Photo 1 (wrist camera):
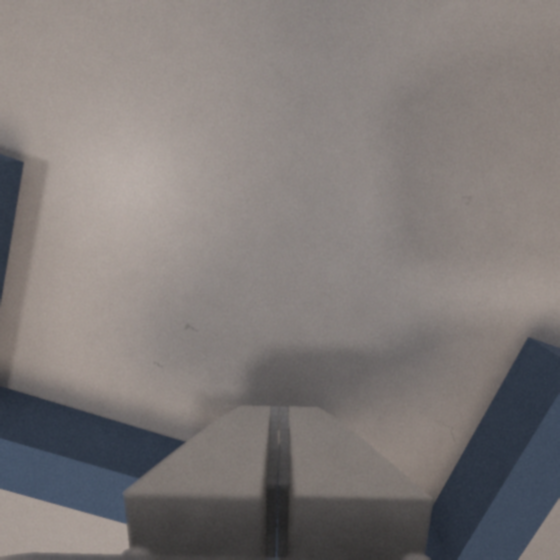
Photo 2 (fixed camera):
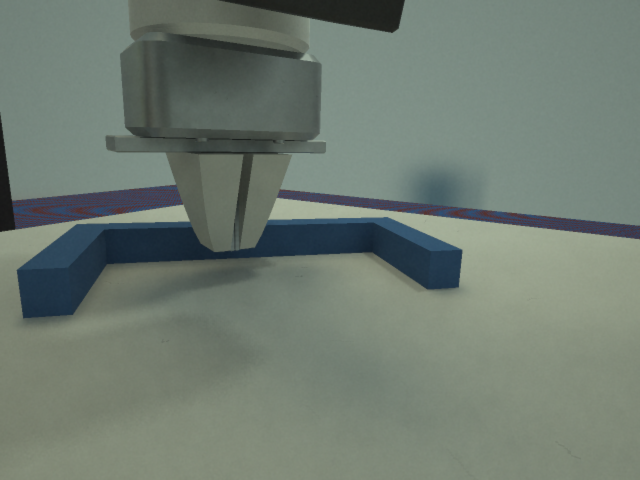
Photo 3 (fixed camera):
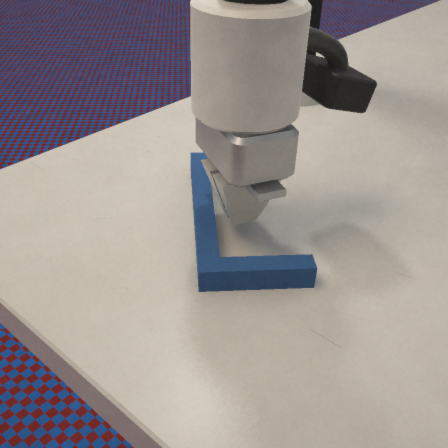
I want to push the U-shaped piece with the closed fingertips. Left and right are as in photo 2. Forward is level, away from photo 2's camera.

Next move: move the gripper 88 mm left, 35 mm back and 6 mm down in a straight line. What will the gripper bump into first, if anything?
The U-shaped piece
